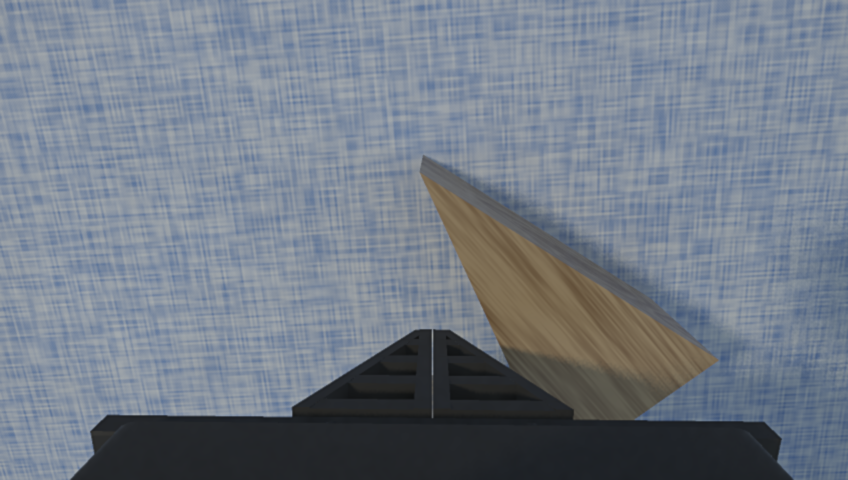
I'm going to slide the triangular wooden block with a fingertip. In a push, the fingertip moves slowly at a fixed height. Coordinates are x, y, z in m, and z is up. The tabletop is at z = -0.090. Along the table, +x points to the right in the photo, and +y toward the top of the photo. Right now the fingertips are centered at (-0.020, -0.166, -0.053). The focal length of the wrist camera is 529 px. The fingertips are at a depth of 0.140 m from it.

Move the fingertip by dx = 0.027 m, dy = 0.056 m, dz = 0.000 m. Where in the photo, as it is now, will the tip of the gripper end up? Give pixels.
(545, 144)

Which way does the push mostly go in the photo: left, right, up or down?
up

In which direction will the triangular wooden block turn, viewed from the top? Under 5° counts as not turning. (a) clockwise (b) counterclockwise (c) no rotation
a

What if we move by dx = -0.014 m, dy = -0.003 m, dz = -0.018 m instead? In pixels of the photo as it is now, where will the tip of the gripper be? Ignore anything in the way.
(386, 339)

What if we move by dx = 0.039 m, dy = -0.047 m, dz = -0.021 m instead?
(553, 460)
